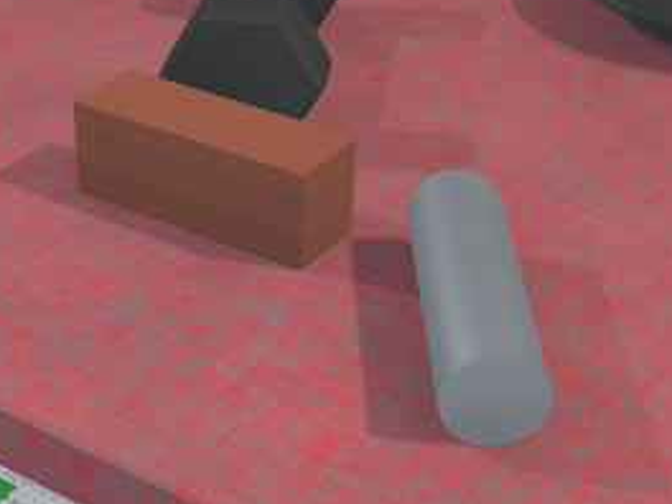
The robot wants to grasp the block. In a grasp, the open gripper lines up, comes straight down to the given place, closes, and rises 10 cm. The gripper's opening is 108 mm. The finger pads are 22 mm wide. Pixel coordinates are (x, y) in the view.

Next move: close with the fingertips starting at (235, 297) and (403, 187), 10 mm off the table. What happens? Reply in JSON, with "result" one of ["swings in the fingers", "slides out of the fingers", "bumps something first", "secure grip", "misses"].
{"result": "secure grip"}
